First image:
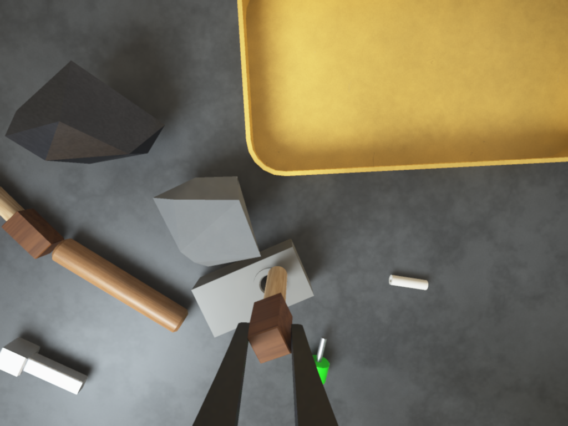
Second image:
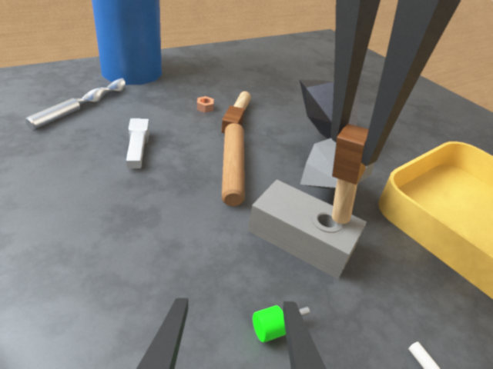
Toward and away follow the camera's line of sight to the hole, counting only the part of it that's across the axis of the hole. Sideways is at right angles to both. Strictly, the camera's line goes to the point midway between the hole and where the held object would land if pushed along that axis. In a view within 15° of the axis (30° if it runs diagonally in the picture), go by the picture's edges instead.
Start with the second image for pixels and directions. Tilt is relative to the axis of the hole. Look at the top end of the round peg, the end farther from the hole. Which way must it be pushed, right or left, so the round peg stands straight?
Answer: Right

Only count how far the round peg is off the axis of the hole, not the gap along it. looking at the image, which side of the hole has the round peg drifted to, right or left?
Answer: right

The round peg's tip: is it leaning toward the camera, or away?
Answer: away

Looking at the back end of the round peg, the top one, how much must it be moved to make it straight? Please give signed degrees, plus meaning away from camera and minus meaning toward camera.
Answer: +6°

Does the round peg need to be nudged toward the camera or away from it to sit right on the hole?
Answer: Toward it
